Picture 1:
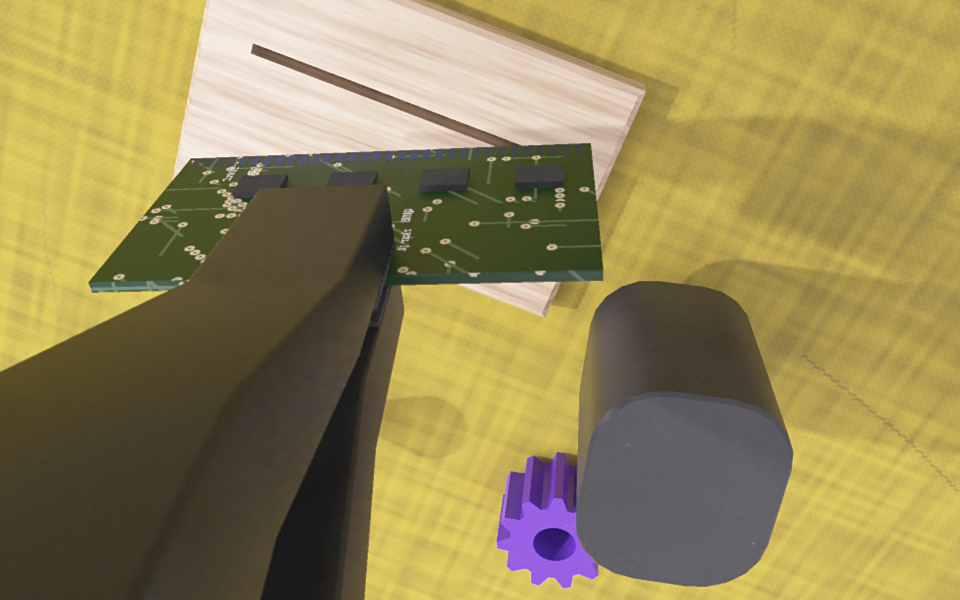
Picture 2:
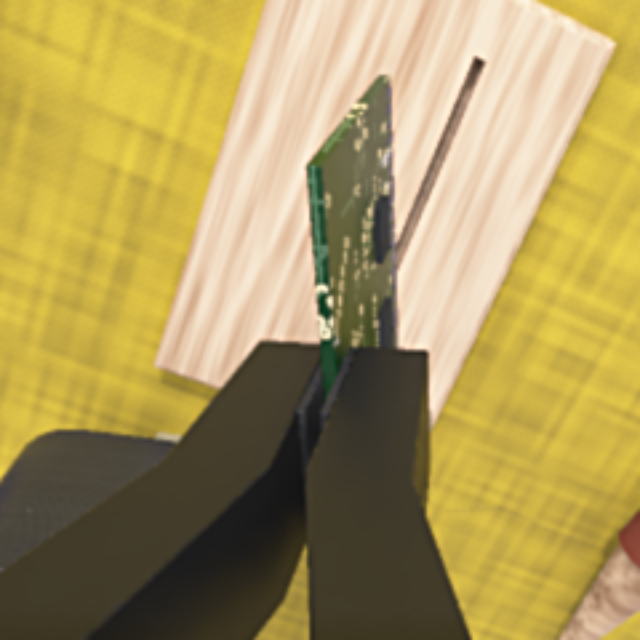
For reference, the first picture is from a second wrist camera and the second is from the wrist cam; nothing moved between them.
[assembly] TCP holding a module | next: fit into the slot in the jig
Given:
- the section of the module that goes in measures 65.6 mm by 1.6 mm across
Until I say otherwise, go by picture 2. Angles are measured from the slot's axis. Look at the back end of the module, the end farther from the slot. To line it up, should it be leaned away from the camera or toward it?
Toward it
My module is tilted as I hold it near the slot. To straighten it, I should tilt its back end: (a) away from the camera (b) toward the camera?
b
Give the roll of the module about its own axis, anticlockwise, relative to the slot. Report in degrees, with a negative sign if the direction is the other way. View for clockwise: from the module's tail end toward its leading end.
22.8
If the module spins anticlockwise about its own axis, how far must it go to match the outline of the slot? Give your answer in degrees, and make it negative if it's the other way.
-22.8
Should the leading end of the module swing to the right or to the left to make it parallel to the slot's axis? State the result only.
left
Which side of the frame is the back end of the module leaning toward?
Left
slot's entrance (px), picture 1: [416, 111]
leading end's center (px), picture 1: [387, 154]
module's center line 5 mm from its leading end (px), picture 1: [382, 167]
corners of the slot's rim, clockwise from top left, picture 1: [256, 44], [577, 166], [573, 176], [254, 55]
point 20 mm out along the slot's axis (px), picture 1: [395, 140]
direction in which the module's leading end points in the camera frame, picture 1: [0.07, -0.55, 0.83]
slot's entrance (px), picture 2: [401, 247]
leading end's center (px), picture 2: [392, 311]
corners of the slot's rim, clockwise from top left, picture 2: [472, 60], [484, 65], [342, 404], [331, 400]
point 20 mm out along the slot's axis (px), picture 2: [396, 291]
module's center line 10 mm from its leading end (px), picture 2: [380, 341]
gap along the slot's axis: 27 mm
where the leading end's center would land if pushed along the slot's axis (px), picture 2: [400, 248]
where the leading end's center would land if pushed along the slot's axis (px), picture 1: [417, 112]
